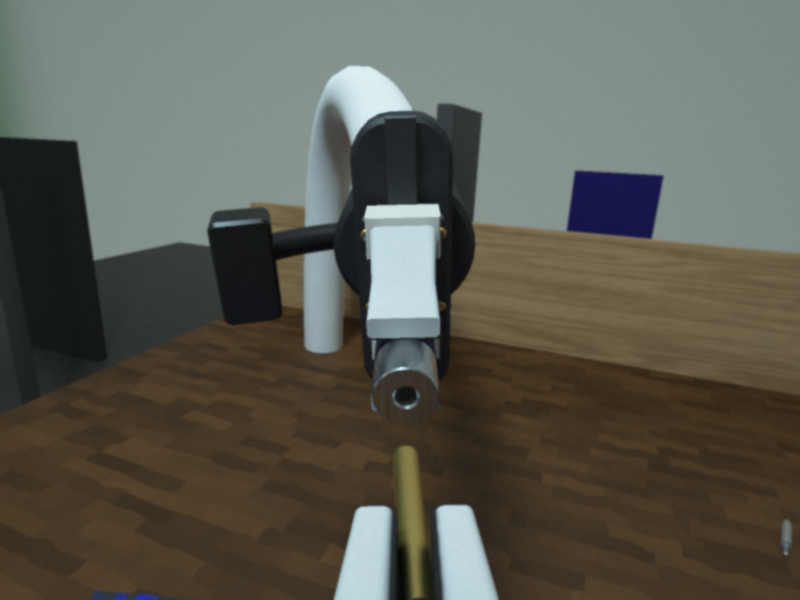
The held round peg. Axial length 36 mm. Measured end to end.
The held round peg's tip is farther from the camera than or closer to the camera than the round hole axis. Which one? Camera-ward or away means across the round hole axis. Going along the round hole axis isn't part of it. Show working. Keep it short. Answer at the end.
Tip at [405, 455], round hole at [405, 397]
Gap along the axis ≈ 27.1 mm
Pushed straight in, it lands at [405, 388]
Its miss has a component of 9.3 px closer to the camera
Scale that way ≈ 3.16 px/mm
Offset = 9.3 / 3.16 = 2.9 mm
Final answer: closer
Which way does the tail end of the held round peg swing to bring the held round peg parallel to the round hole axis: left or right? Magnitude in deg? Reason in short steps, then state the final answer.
Tip at [405, 455]
30 mm back along its center line: [415, 577]
If it were straight, that would be at [405, 577]
The difference has a component of 10.0 px right
At about 6.06 px/mm, that's 10.0 / 6.06 = 1.7 mm
Its tail end leans asin(1.7 / 30) = 3° that way, so its tip points left
Final answer: left, 3°
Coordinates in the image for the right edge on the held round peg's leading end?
[417, 455]
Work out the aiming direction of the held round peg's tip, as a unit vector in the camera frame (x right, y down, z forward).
[-0.05, -0.39, 0.92]
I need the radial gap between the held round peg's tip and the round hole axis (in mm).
3.0 mm
